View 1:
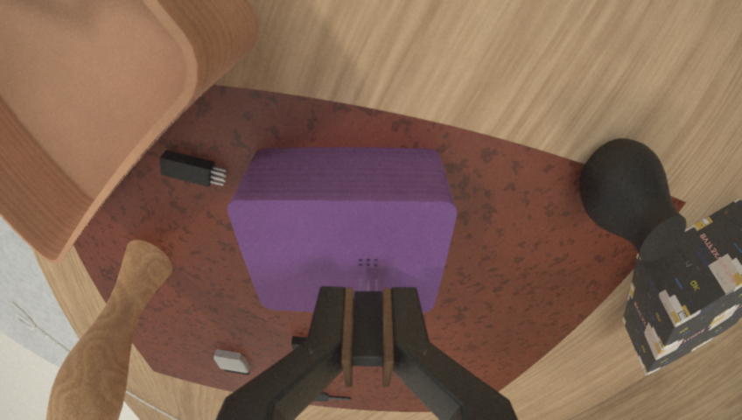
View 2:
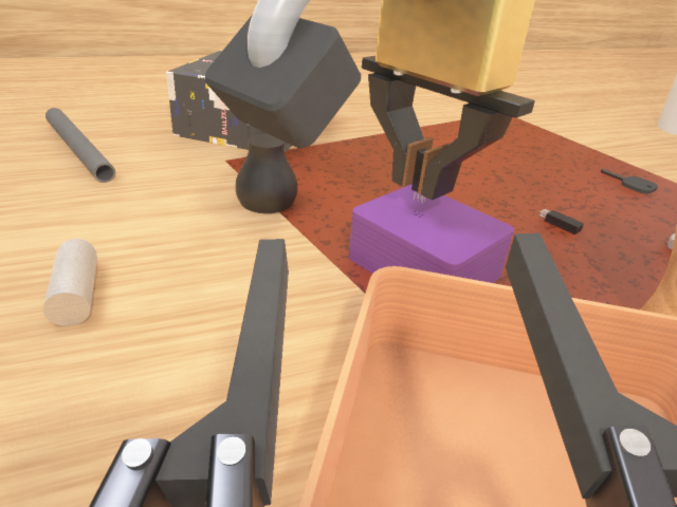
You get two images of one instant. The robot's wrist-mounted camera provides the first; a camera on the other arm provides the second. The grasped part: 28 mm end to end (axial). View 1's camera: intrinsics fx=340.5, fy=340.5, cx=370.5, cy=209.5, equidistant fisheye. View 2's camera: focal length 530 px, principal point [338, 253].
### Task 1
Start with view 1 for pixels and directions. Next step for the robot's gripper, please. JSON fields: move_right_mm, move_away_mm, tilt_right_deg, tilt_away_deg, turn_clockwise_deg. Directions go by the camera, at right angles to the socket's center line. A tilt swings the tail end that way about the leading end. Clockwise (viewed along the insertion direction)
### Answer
{"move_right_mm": 0.0, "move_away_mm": 0.0, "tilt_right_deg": 0, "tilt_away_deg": 1, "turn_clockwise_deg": 0}
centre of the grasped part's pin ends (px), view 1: [368, 282]
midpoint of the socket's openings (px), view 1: [368, 262]
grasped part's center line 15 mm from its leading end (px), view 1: [368, 321]
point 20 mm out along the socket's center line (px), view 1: [368, 312]
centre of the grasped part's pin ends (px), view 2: [419, 200]
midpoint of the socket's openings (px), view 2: [417, 214]
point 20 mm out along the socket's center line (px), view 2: [422, 181]
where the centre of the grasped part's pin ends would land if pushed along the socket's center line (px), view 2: [417, 214]
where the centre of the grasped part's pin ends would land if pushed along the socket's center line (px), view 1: [368, 262]
